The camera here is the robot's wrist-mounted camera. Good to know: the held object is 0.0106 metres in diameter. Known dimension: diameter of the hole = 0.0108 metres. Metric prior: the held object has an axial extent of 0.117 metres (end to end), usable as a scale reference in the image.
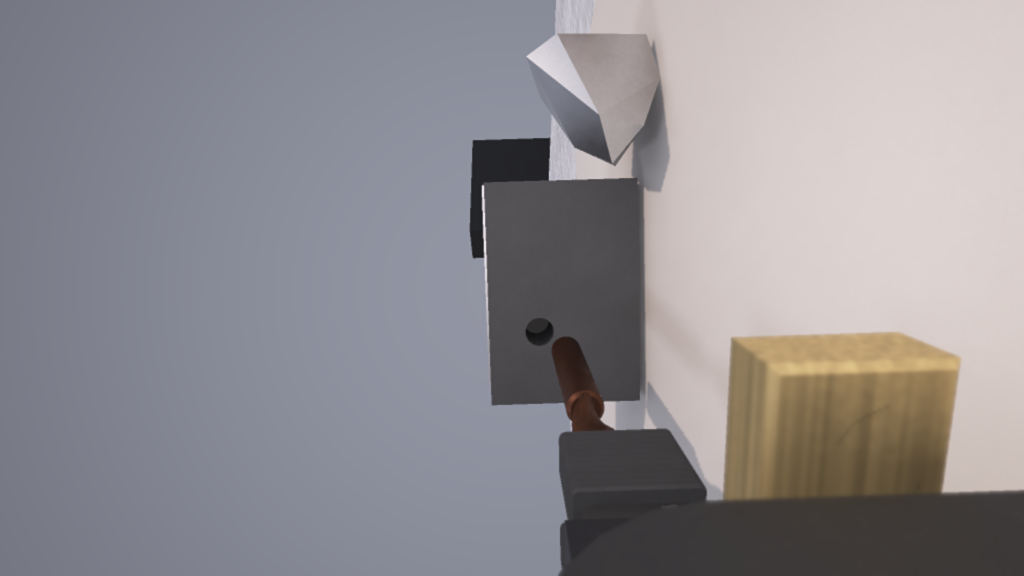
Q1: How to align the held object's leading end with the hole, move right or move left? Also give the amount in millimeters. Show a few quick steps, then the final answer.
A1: Leading end at x=565, y=349, hole at x=539, y=331
Gap along the axis ≈ 8.4 mm
Pushed straight in, it lands at x=563, y=345
Its miss has a component of 23.7 px right
Scale that way ≈ 2.64 px/mm
Offset = 23.7 / 2.64 = 9.0 mm
Answer: 9.0 mm left
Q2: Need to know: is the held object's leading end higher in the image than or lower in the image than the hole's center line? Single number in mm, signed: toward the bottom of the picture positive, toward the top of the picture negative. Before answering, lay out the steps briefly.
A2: Leading end at x=565, y=349, hole at x=539, y=331
Gap along the axis ≈ 8.4 mm
Pushed straight in, it lands at x=563, y=345
Its miss has a component of 13.1 px toward the bottom of the picture
Scale that way ≈ 2.61 px/mm
Offset = 13.1 / 2.61 = 5.0 mm
Answer: 5.0
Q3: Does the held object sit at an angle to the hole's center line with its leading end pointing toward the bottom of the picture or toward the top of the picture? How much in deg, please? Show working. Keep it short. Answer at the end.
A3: Leading end at x=565, y=349
50 mm back along its center line: x=584, y=405
If it were straight, that would be at x=583, y=385
The difference has a component of 20.5 px toward the bottom of the picture
At about 3.55 px/mm, that's 20.5 / 3.55 = 5.8 mm
Its back end leans asin(5.8 / 50) = 7° that way, so its leading end points toward the top of the picture
Answer: 7 degrees up
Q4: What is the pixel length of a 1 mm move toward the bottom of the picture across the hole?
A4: 2.6
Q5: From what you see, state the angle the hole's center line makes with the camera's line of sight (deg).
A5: 10
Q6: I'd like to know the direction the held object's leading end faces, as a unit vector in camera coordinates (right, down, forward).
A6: [-0.01, -0.20, 0.98]
